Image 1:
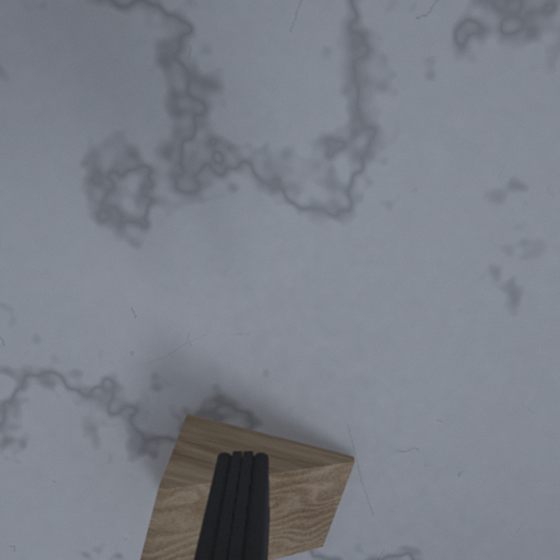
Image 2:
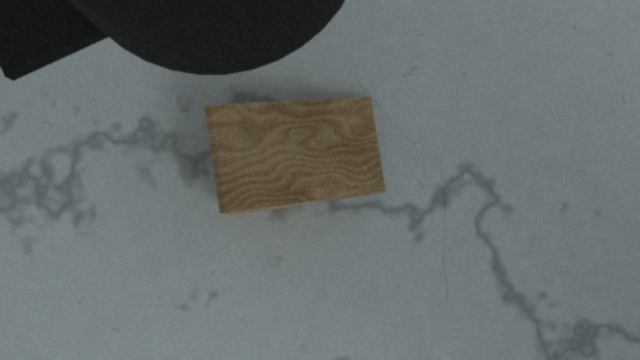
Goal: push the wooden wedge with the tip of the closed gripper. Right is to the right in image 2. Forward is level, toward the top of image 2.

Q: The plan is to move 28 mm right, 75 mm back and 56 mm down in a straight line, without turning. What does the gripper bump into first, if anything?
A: The wooden wedge
